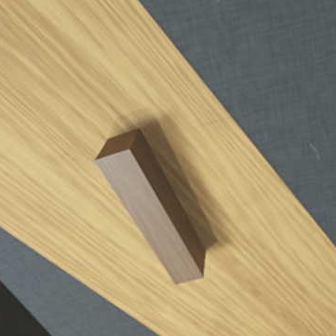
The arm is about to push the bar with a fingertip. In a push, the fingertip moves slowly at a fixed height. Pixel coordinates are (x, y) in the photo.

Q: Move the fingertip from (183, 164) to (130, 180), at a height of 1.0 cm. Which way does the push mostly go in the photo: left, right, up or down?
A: left

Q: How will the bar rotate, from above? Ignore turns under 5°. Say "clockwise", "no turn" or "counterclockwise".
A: counterclockwise
